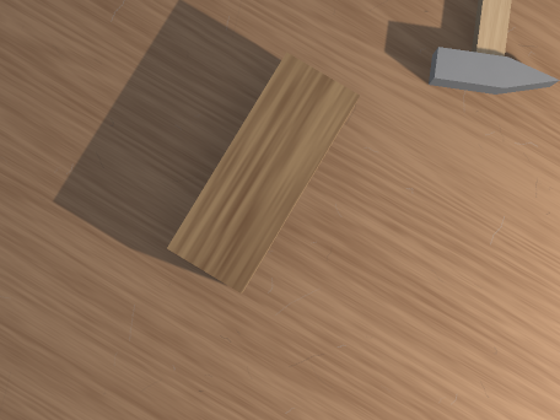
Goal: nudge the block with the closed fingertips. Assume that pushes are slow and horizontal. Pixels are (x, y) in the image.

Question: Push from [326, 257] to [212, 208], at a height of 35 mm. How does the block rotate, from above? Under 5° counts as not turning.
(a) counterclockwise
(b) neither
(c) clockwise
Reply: c
